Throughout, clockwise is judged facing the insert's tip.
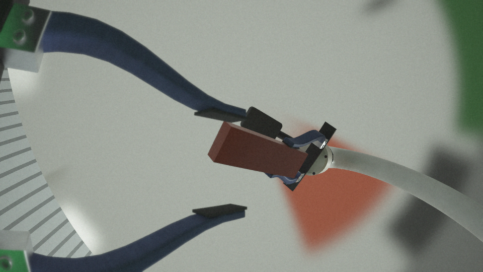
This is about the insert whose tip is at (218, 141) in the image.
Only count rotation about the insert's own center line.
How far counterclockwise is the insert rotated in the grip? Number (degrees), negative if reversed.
6
